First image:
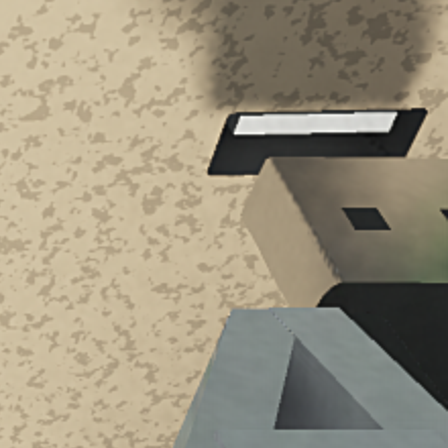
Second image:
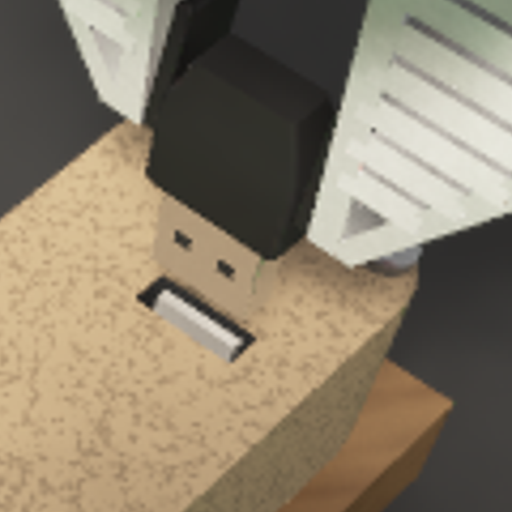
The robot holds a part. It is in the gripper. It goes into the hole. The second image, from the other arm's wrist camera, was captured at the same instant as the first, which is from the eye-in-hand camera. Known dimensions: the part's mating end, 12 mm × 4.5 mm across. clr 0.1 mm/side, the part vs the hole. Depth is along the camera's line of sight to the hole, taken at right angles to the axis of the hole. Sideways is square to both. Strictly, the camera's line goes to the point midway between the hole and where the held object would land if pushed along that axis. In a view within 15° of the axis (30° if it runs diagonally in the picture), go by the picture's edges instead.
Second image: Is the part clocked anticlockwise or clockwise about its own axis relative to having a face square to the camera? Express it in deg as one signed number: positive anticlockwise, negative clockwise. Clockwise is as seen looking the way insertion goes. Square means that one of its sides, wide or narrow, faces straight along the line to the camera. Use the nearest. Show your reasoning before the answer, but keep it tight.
Across its tip, its midline runs from [162, 245] to [257, 311]
Square to the camera, that would run from [149, 264] to [269, 292]
So it's rolled about 28° clockwise
Answer: -28
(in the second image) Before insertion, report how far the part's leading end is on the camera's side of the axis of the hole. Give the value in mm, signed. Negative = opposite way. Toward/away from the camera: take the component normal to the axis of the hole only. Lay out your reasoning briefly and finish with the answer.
The second image: tip at [209, 278], hole at [195, 318]
The first image: tip at [354, 186], hole at [315, 143]
Let g be the gap along the axis, d the offset away from the second image's camera, and s the offset to the right in the second image
s ≈ 0.0 mm
In the second image it looks 4.3 mm out along the axis: 0.65 g + 0.76 d = 4.3
In the first image it looks 3.3 mm out along the axis: 0.69 g - 0.68 d + 0.25 s = 3.3
Solving: g = 5.6 mm, d = 0.9 mm
Answer: -0.9
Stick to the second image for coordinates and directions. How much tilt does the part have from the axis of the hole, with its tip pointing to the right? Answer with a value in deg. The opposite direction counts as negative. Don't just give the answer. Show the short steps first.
Tip at [209, 278]
20 mm back along its center line: [244, 146]
If it were straight, that would be at [253, 143]
The difference has a component of 7.9 px to the left
At about 10.98 px/mm, that's 7.9 / 10.98 = 0.7 mm
Its back end leans asin(0.7 / 20) = 2° that way, so its tip points to the right
Answer: +2
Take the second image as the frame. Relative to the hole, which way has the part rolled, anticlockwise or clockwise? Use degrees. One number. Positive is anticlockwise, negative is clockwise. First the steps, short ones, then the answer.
Across its tip, its midline runs from [162, 245] to [257, 311]
Matched to the hole, that would run from [161, 246] to [258, 310]
So it's rolled about 1° clockwise
Answer: -1
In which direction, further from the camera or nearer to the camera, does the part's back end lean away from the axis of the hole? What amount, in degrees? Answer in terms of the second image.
2° nearer
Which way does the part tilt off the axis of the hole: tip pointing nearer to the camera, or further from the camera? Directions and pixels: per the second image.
further
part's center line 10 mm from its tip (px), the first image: [431, 305]
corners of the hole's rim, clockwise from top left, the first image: [228, 112], [430, 107], [398, 172], [204, 176]
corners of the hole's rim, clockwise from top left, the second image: [133, 298], [162, 273], [258, 339], [230, 364]
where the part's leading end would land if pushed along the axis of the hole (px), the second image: [197, 312]
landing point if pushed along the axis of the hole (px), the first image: [314, 132]
